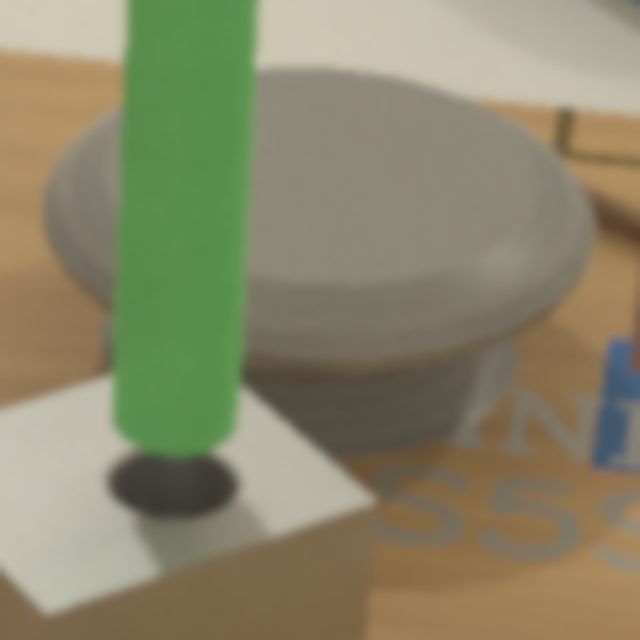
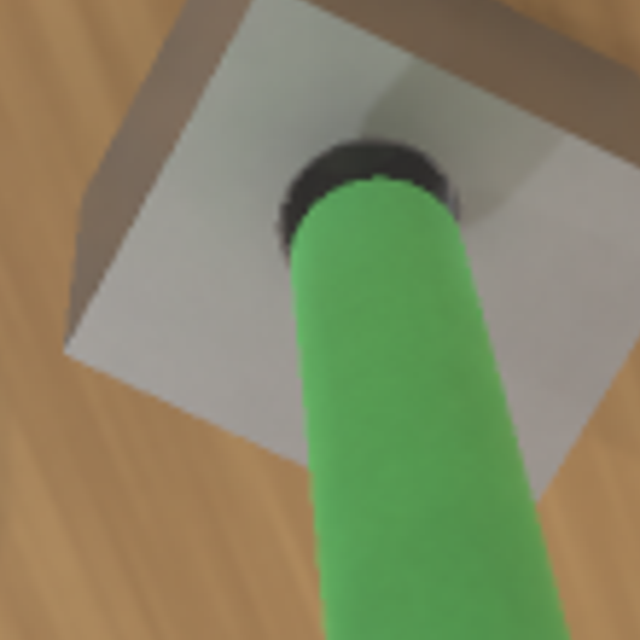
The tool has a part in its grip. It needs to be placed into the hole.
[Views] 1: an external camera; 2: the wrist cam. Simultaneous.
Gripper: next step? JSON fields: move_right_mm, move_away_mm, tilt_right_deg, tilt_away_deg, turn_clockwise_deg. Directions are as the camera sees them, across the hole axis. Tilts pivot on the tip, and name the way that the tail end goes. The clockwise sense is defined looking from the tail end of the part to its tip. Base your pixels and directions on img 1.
{"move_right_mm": 0.0, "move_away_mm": 0.0, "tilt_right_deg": 0, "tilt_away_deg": 0, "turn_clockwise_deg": 0}
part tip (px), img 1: (174,420)
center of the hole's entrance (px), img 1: (172,481)
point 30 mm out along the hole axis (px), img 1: (183,225)
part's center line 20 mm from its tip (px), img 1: (182,248)
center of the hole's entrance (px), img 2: (370,226)
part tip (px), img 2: (377,261)
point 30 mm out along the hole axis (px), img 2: (401,386)
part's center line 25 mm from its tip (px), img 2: (403,402)
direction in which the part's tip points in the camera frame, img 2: [0.06, -0.28, 0.96]
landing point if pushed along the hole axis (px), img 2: (370,226)
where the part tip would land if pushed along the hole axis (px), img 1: (172,481)
